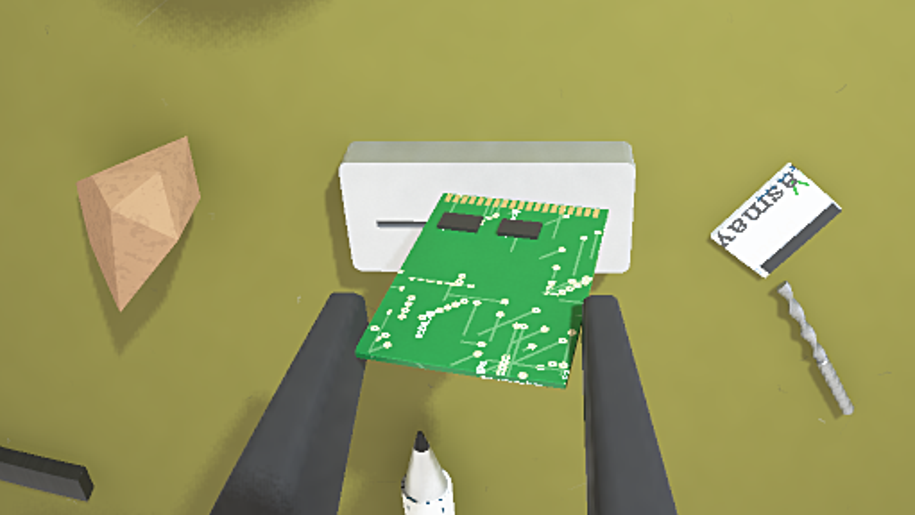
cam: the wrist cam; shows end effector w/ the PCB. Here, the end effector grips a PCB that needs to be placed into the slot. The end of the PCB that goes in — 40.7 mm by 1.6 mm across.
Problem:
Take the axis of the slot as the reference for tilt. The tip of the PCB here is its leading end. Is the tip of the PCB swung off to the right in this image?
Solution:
Yes.
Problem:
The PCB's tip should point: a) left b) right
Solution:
a
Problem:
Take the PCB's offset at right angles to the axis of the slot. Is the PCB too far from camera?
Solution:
No
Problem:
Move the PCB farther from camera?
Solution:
Yes
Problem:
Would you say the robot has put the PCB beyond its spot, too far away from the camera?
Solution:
No
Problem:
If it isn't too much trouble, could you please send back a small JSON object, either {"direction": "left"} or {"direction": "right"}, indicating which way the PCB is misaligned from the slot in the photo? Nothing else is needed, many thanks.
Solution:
{"direction": "right"}
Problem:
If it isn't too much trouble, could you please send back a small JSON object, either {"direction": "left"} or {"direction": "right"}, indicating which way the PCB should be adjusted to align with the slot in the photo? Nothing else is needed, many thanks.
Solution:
{"direction": "left"}
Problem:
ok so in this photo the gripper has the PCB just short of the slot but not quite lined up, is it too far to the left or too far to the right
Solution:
too far to the right
